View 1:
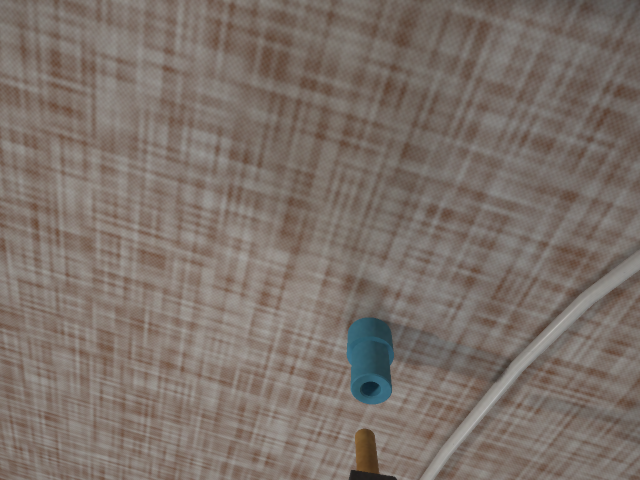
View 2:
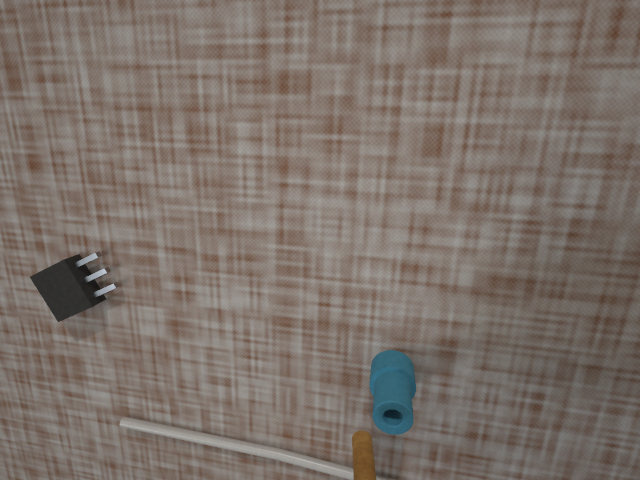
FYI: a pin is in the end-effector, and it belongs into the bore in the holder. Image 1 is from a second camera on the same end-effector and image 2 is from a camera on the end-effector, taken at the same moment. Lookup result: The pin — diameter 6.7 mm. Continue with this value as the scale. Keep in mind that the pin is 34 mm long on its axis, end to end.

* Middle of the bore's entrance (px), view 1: (371, 390)
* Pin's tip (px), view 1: (364, 436)
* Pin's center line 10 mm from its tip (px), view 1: (367, 463)
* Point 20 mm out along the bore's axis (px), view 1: (372, 442)
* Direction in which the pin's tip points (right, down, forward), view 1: [0.05, -0.29, 0.96]
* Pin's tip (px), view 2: (361, 438)
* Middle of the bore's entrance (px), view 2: (392, 418)
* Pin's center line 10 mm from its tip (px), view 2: (363, 465)
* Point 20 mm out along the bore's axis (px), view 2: (393, 466)
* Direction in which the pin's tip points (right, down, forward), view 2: [0.05, -0.29, 0.96]
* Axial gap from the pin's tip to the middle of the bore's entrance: 10 mm
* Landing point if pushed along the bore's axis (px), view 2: (364, 416)
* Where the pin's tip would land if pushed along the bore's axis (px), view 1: (364, 410)

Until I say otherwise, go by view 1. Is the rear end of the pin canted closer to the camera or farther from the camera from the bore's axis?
Closer

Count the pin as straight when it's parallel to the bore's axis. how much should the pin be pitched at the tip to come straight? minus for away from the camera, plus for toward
+7°

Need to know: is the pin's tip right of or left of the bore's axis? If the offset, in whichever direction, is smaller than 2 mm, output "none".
Left

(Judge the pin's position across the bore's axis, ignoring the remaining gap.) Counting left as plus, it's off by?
2 mm

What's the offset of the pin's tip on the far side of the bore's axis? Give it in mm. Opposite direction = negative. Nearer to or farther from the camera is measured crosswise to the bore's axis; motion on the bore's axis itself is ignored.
10

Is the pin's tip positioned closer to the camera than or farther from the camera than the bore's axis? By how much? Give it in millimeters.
Farther, 10 mm

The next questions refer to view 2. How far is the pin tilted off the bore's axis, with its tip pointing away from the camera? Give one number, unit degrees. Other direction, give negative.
-2
